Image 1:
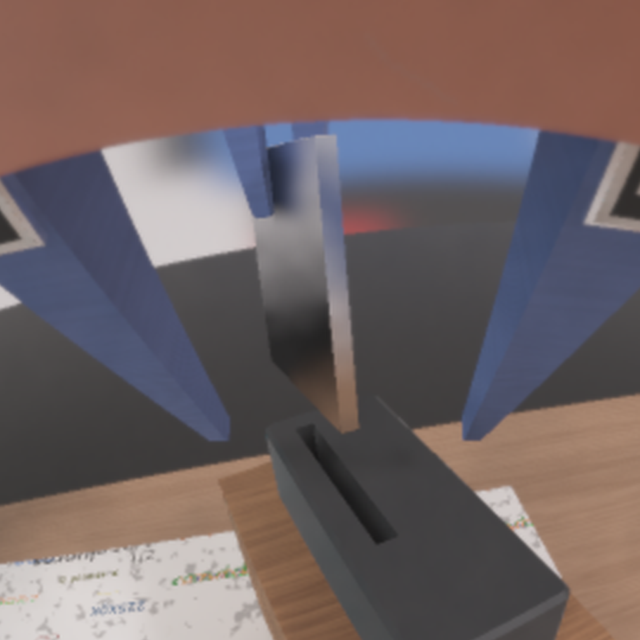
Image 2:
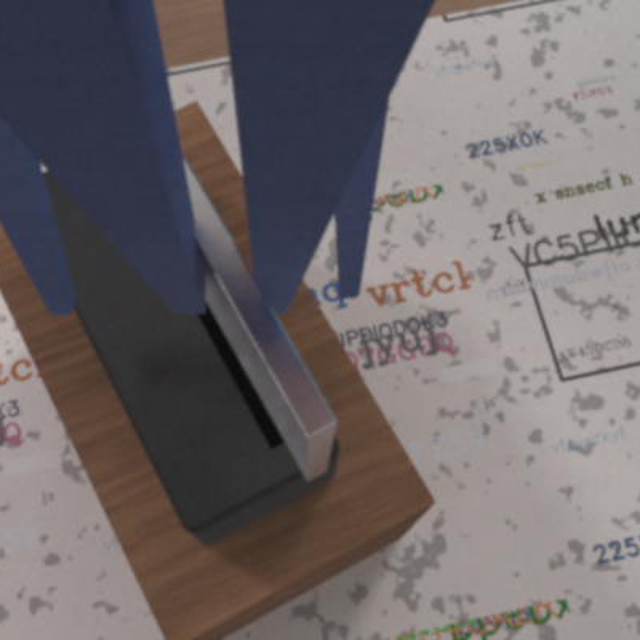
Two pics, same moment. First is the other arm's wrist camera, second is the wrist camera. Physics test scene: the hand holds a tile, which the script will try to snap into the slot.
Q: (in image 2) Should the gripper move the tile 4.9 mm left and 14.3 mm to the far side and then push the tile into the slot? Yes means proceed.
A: No. Swing the tile's top 5 degrees to the far side, pivoting on its bottom. Then make that move, and guide it straight in.

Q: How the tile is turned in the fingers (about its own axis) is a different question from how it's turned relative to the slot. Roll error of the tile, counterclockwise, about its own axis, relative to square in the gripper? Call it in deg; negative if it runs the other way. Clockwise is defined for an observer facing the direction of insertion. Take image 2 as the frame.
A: 29
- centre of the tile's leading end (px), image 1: (308, 389)
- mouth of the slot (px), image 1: (339, 475)
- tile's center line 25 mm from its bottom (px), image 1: (298, 307)
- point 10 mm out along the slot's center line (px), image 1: (336, 447)
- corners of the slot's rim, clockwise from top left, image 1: (294, 429), (312, 423), (399, 535), (376, 545)
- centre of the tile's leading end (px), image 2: (251, 360)
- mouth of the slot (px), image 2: (225, 339)
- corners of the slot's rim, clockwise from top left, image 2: (161, 248), (183, 237), (294, 437), (271, 449)
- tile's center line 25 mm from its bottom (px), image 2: (243, 331)
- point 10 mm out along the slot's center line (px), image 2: (221, 325)
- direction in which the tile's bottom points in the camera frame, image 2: [0.02, 0.22, 0.98]
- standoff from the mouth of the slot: 21.7 mm
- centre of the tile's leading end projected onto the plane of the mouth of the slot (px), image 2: (257, 387)
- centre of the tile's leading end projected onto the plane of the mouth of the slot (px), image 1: (317, 450)
